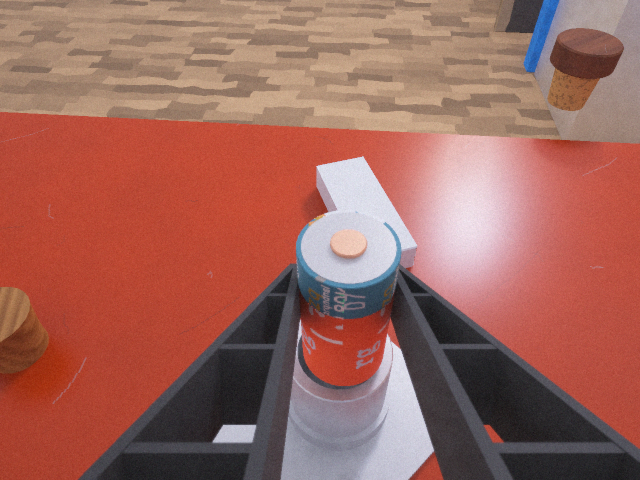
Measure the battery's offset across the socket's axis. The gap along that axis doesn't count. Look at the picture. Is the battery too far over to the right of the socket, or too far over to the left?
right
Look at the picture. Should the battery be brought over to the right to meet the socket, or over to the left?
left
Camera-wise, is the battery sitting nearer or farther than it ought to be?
nearer
